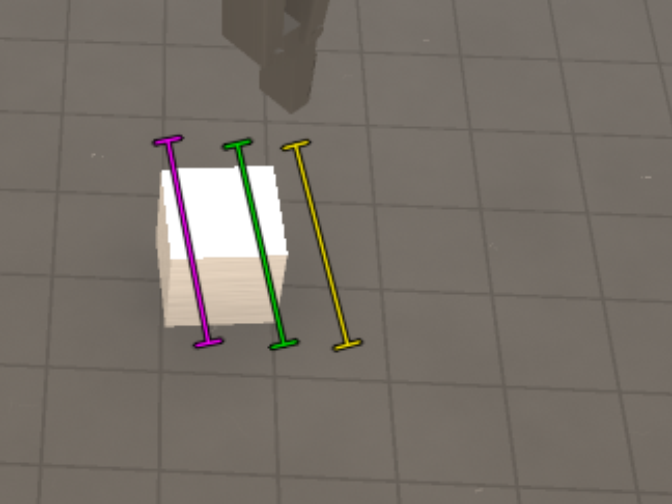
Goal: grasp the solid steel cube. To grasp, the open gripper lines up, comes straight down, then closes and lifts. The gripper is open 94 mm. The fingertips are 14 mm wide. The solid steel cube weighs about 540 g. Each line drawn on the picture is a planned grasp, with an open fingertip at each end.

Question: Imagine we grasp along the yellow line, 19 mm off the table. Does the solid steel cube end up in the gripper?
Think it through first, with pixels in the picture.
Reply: Open fingertips: [295, 145] and [347, 345]
Way in: clear.
Between the pads: nothing. They close 9 mm to the side of it.
Answer: No.
